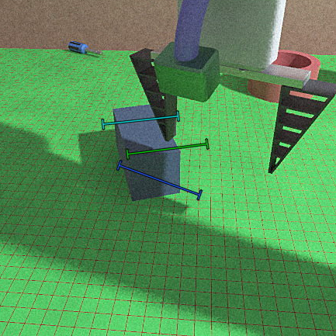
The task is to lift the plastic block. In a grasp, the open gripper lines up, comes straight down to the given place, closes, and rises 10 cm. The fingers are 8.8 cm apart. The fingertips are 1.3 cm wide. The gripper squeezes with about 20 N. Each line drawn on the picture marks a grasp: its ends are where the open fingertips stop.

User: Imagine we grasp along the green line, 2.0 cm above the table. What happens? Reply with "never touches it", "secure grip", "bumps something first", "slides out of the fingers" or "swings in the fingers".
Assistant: bumps something first
